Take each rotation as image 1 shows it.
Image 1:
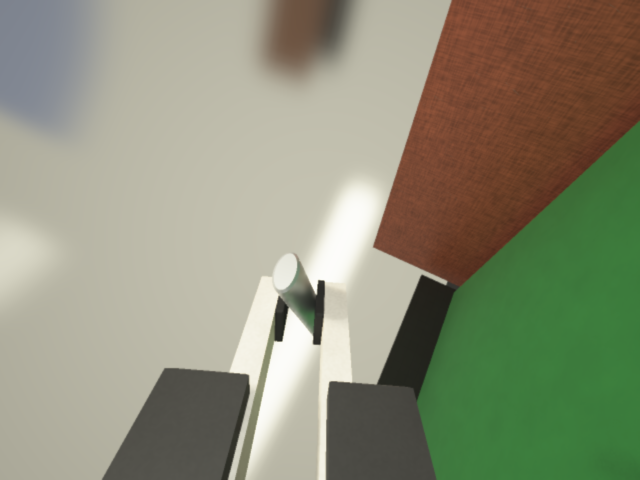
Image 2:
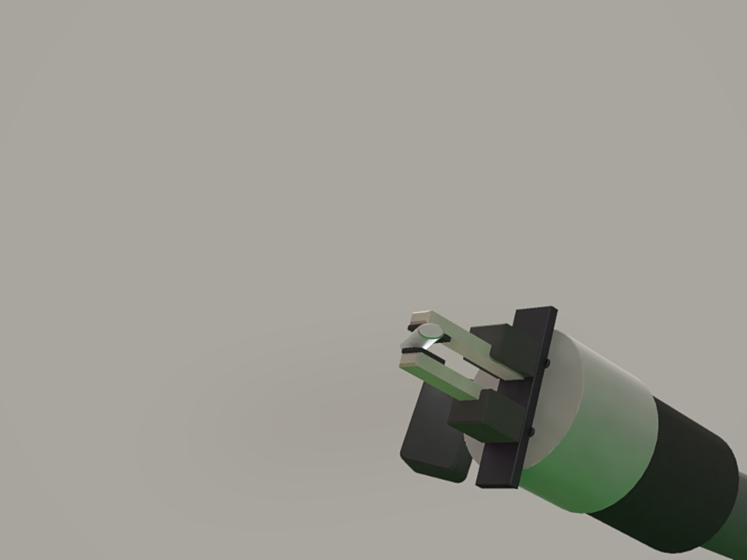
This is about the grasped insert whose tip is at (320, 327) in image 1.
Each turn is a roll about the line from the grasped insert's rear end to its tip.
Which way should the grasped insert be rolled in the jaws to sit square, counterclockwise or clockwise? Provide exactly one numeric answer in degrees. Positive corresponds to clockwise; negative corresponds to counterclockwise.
-10
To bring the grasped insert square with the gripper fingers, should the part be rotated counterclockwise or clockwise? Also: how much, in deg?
10° counterclockwise
